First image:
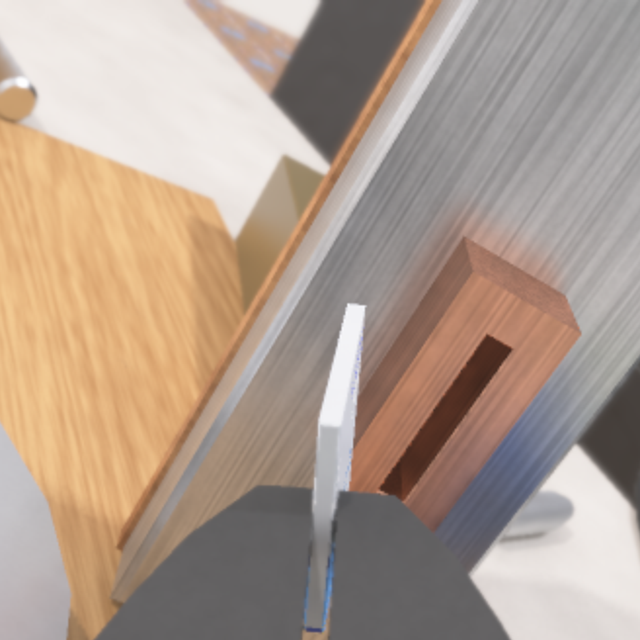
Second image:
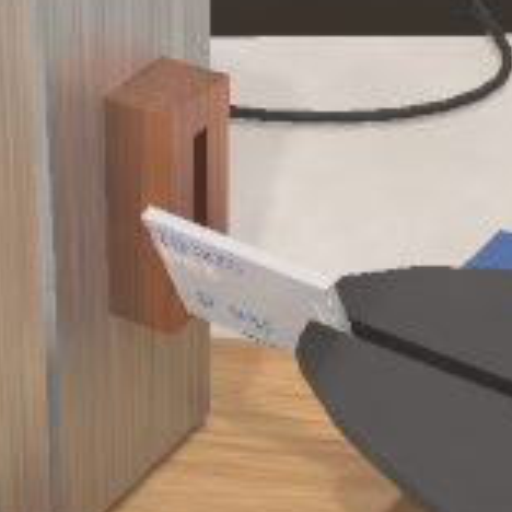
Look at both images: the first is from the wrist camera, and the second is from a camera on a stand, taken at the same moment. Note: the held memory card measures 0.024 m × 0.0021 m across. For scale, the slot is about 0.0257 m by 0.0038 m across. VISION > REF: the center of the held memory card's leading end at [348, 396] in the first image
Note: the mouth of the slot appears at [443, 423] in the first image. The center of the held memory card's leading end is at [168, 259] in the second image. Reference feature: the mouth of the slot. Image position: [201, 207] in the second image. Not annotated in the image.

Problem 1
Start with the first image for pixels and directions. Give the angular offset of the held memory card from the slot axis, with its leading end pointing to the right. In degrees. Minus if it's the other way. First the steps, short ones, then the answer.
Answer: Leading end at [348, 396]
30 mm back along its center line: [323, 523]
If it were straight, that would be at [349, 538]
The difference has a component of 24.5 px to the left
At about 10.06 px/mm, that's 24.5 / 10.06 = 2.4 mm
Its tail end leans asin(2.4 / 30) = 5° that way, so its leading end points to the right
Final answer: 5

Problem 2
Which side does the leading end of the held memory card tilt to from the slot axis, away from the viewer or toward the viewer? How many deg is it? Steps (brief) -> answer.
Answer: Leading end at [348, 396]
30 mm back along its center line: [323, 523]
If it were straight, that would be at [349, 538]
The difference has a component of 15.8 px toward the viewer
At about 8.33 px/mm, that's 15.8 / 8.33 = 1.9 mm
Its tail end leans asin(1.9 / 30) = 4° that way, so its leading end points away from the viewer
Final answer: 4° away

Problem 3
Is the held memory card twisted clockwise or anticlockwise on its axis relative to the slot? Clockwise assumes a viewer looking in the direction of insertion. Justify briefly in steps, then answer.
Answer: Across its leading end, its midline runs from [340, 395] to [357, 397]
Matched to the slot, that would run from [341, 392] to [356, 401]
So it's rolled about 26° anticlockwise
Final answer: anticlockwise

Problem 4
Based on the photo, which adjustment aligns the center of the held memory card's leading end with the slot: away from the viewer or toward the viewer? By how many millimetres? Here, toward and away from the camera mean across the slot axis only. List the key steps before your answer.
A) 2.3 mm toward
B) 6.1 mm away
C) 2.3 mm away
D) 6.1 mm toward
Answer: The first image: leading end at [348, 396], slot at [443, 423]
The second image: leading end at [168, 259], slot at [201, 207]
Let g be the gap along the axis, d the offset away from the first image's camera, and s the offset to the right in the first image
s ≈ -11.5 mm
In the first image it looks -4.9 mm out along the axis: 0.49 g + 0.87 d + 0.07 s = -4.9
In the second image it looks -2.2 mm out along the axis: 0.89 g + 0.43 d + 0.15 s = -2.2
Solving: g = 2.4 mm, d = -6.1 mm
Final answer: B
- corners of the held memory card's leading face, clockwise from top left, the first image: [347, 303], [365, 305], [349, 482], [333, 481]
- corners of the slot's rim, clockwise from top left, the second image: [194, 137], [207, 127], [207, 273], [194, 284]
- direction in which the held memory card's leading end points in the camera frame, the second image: [-0.80, -0.31, 0.51]
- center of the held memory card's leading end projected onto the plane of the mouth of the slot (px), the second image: [154, 255]
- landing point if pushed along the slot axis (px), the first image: [348, 387]

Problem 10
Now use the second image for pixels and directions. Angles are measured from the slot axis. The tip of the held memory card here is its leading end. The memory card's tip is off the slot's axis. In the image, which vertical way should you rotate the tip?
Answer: Down

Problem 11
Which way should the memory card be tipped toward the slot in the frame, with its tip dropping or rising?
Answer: dropping

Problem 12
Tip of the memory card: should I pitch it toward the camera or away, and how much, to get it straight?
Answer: Toward, 5°

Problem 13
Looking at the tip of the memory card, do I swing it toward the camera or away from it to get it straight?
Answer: Toward
